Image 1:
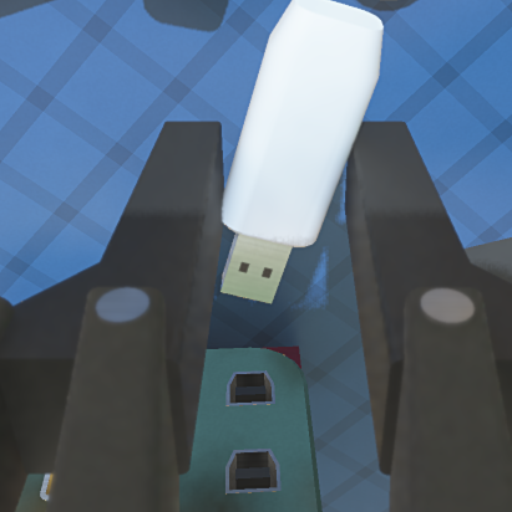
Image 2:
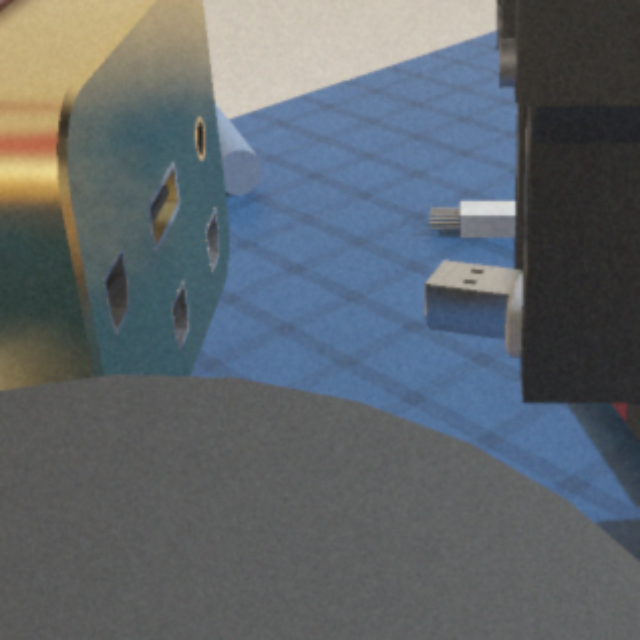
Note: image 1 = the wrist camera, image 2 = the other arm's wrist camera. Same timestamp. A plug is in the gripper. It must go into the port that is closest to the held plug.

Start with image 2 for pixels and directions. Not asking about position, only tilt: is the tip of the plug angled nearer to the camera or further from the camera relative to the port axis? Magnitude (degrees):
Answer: 15° further

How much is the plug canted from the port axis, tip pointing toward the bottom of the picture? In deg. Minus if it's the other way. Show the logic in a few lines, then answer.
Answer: Tip at [433, 296]
10 mm back along its center line: [504, 305]
If it were straight, that would be at [506, 296]
The difference has a component of 9.4 px toward the bottom of the picture
At about 7.43 px/mm, that's 9.4 / 7.43 = 1.3 mm
Its back end leans asin(1.3 / 10) = 7° that way, so its tip points toward the top of the picture
=> -7
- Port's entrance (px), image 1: [252, 470]
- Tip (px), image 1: [246, 284]
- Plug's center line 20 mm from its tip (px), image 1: [282, 177]
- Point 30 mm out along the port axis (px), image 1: [248, 351]
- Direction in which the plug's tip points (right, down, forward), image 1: [-0.28, 0.83, 0.48]
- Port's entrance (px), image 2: [118, 292]
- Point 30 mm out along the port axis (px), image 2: [333, 292]
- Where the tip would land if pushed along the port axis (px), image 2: [118, 296]
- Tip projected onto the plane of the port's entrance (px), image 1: [252, 467]
